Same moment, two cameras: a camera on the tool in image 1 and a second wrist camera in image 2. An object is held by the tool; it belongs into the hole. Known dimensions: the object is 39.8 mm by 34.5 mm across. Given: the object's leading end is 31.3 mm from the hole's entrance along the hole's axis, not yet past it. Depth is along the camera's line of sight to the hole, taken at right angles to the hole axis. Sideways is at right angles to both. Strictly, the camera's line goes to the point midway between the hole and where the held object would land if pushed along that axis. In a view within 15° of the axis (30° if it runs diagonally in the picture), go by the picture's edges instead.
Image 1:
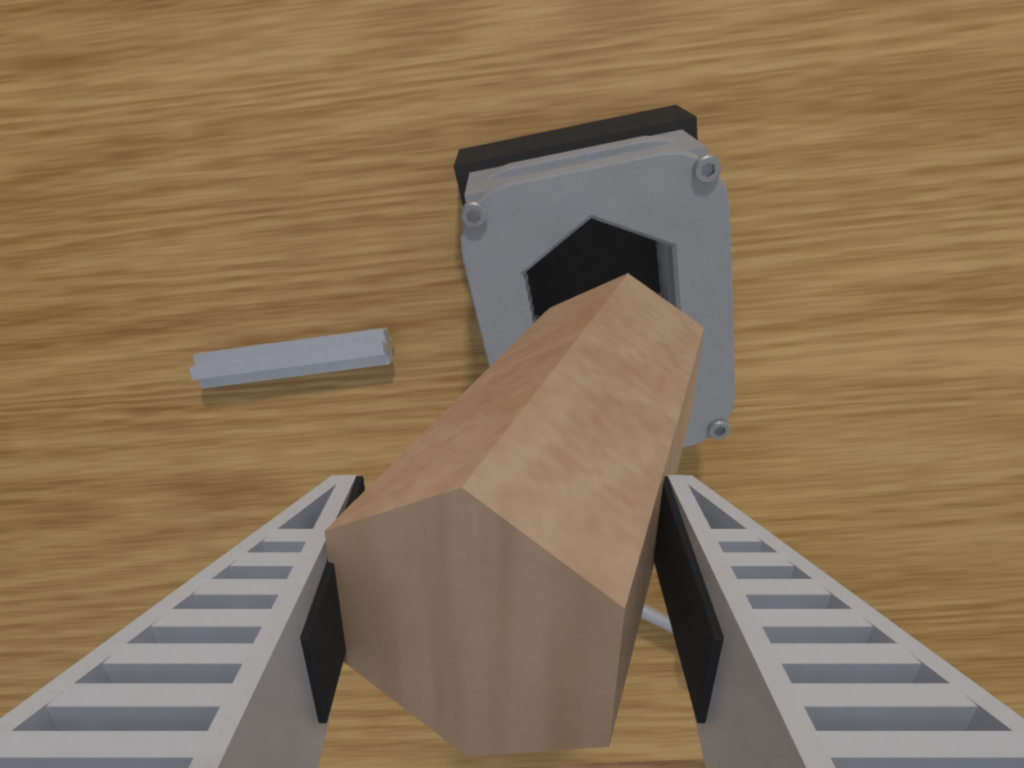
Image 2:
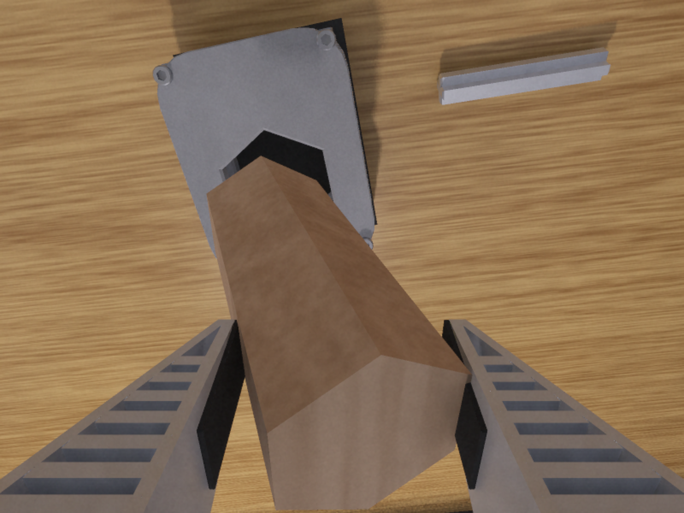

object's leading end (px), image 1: (620, 359)
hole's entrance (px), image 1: (602, 300)
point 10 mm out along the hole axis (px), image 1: (607, 316)
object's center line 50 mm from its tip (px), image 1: (559, 467)
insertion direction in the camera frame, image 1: [-0.01, -0.50, 0.87]
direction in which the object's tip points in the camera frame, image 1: [0.34, -0.39, 0.86]
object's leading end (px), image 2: (265, 215)
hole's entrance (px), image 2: (279, 188)
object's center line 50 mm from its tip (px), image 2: (309, 306)
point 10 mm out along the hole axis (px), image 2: (275, 197)
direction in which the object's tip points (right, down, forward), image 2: [-0.34, -0.50, 0.80]
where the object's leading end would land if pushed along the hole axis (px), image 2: (278, 185)
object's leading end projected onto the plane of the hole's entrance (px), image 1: (602, 305)

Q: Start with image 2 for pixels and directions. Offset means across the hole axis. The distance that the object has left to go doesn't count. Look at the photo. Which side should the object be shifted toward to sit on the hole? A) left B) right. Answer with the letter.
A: B

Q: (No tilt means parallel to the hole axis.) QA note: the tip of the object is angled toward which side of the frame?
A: Left

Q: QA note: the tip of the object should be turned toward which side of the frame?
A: Right

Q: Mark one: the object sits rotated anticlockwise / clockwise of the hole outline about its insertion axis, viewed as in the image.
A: clockwise

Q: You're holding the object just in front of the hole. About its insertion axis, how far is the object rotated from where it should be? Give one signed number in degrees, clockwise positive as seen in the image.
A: +11.1°

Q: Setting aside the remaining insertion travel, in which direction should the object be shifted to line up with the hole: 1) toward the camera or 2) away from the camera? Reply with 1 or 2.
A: 2

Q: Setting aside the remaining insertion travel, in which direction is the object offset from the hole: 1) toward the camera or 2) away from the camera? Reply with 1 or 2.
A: 1

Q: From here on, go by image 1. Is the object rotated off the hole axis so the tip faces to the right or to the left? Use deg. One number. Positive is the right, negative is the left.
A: 16.9
